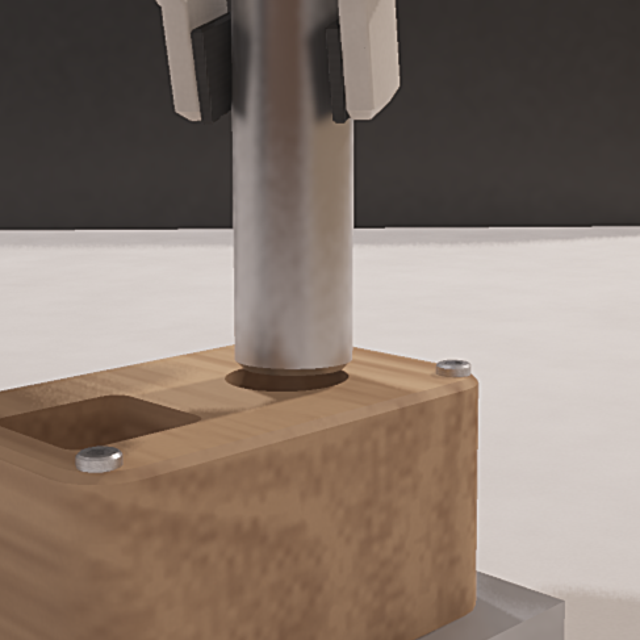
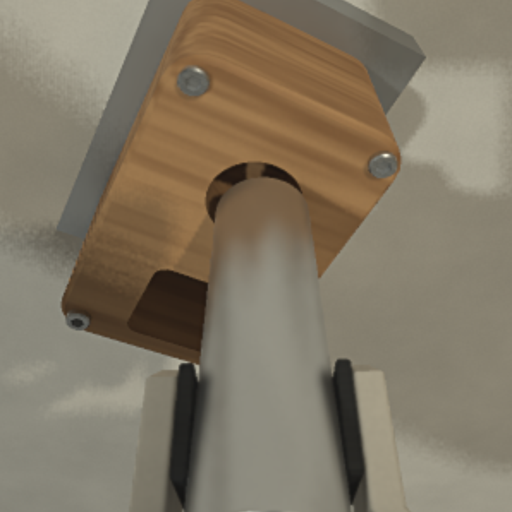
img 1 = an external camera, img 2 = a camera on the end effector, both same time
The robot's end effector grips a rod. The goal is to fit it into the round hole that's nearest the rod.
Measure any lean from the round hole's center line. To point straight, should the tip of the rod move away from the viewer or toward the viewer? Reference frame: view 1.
away

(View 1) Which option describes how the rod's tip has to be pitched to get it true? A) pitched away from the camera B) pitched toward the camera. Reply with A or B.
A

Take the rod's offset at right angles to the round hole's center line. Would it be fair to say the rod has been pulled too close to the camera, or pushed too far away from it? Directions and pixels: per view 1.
pulled

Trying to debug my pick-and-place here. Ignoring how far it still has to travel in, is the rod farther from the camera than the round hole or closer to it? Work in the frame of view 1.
Closer

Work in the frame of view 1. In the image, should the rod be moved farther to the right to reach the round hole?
No

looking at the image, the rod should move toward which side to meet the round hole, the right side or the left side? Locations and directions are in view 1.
the left side
